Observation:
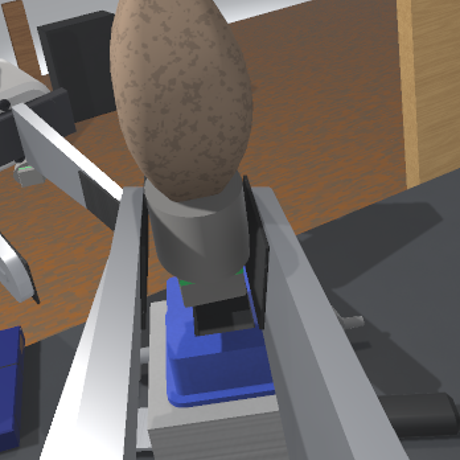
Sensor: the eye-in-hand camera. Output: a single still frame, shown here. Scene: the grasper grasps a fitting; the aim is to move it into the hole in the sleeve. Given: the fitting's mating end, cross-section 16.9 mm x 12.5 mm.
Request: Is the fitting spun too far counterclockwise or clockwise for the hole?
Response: Counterclockwise
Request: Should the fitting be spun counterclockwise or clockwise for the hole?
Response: Clockwise
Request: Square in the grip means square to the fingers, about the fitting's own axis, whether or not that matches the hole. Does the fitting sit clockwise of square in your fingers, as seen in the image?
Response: No
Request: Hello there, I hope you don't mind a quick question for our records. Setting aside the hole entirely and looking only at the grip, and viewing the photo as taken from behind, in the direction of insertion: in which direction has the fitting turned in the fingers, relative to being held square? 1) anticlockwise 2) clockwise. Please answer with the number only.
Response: 1
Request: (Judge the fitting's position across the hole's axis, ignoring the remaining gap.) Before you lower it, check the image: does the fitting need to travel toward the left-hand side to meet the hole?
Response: No
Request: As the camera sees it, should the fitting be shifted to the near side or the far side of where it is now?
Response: the far side
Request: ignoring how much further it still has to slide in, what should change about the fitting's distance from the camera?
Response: make it farther
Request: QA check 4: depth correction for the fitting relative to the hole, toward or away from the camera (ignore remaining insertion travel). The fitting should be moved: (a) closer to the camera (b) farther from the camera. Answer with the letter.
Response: b
